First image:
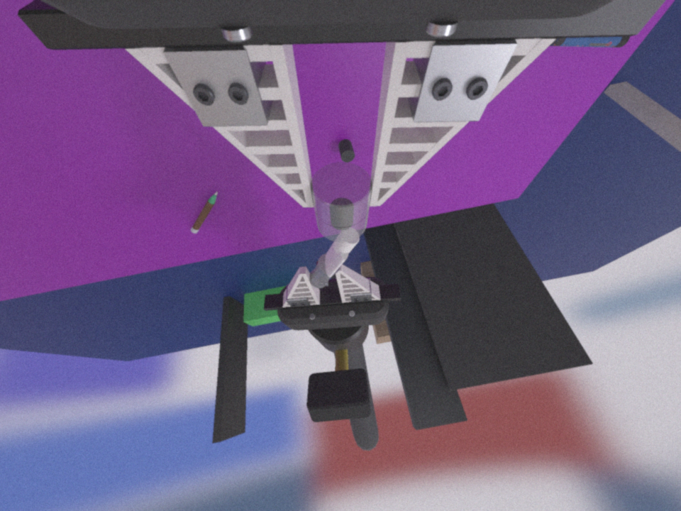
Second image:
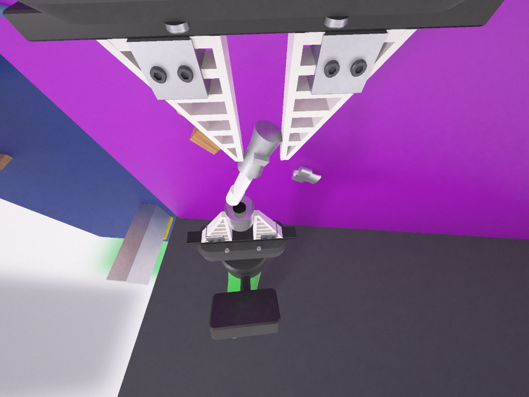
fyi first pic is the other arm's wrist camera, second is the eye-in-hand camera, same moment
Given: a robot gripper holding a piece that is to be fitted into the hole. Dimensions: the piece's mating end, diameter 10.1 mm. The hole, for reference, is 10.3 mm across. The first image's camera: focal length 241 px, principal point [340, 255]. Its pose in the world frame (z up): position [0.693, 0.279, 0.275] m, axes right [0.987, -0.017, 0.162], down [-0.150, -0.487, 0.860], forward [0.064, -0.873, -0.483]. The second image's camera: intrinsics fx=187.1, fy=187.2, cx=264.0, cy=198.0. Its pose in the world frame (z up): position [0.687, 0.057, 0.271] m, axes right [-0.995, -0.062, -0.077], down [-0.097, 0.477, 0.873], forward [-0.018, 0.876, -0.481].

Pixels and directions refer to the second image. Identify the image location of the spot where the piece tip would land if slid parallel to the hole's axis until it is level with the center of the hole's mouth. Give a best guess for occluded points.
[233, 207]
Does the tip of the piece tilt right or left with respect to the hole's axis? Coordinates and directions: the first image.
Right
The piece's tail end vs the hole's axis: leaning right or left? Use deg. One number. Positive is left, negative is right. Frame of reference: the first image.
20
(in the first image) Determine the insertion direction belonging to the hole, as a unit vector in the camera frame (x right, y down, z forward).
[-0.02, -0.48, -0.88]
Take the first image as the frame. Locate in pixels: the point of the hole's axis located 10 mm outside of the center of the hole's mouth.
[342, 233]
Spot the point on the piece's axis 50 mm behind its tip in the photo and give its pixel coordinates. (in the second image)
[258, 151]
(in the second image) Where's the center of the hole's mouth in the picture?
[239, 207]
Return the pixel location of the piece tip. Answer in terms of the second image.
[232, 199]
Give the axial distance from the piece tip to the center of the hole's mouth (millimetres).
12.3 mm
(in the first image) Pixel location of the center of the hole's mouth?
[341, 221]
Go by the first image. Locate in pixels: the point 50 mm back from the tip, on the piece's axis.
[323, 271]
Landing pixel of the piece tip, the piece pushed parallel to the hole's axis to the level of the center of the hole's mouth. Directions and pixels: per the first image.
[351, 220]
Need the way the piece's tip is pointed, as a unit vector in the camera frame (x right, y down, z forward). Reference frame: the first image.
[0.33, -0.42, -0.84]
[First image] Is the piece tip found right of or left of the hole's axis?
Right
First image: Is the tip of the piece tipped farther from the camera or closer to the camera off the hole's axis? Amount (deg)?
Closer, 1 deg
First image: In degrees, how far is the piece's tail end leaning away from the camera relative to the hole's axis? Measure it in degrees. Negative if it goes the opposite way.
1
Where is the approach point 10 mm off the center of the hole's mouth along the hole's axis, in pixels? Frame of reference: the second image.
[238, 201]
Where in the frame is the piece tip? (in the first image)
[350, 235]
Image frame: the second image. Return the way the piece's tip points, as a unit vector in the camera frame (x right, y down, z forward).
[-0.40, 0.50, 0.77]
